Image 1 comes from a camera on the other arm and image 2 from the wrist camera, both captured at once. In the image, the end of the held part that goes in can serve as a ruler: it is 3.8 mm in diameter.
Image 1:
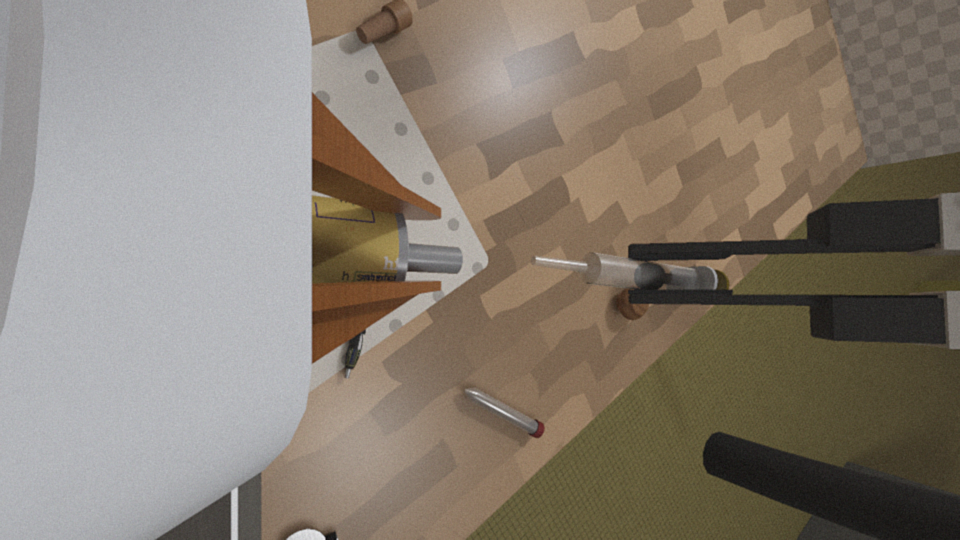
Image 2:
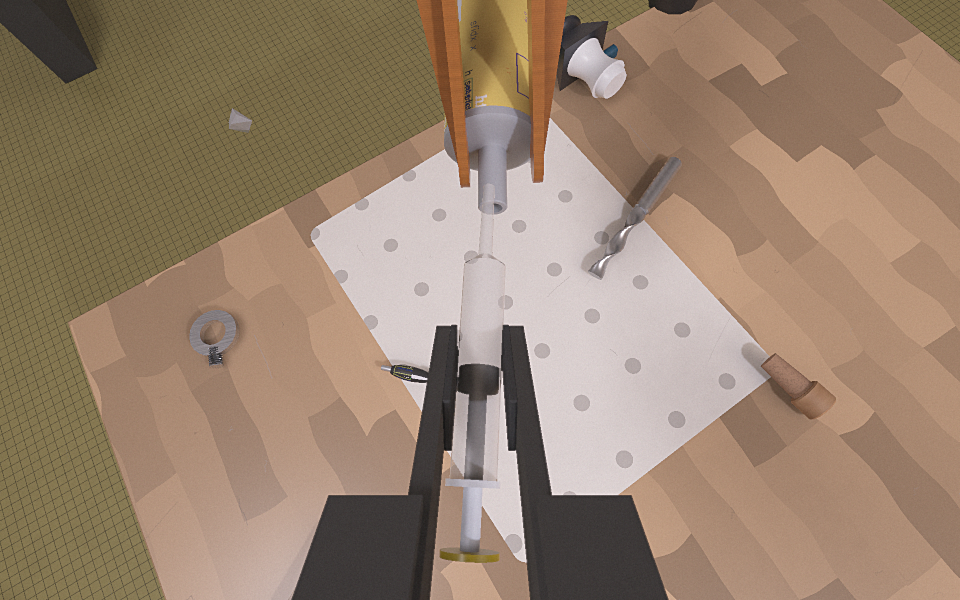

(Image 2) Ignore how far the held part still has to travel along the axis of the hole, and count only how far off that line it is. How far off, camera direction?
32.7 mm too close to the camera.
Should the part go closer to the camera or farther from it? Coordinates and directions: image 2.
Farther
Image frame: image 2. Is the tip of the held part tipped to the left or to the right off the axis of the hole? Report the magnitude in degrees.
3° right
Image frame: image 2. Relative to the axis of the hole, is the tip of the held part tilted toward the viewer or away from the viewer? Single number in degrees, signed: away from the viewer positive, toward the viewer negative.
0
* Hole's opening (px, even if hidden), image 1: (457, 260)
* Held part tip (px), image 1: (533, 260)
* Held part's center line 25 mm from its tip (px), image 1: (591, 268)
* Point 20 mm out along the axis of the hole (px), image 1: (502, 263)
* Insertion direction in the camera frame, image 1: [-0.87, -0.04, -0.49]
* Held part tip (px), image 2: (489, 186)
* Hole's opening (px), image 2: (492, 208)
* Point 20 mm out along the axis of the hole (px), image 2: (493, 261)
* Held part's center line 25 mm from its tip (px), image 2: (484, 268)
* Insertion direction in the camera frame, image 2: [0.00, -0.94, 0.33]
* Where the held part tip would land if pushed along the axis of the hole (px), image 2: (488, 152)
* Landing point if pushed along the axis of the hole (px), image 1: (503, 258)
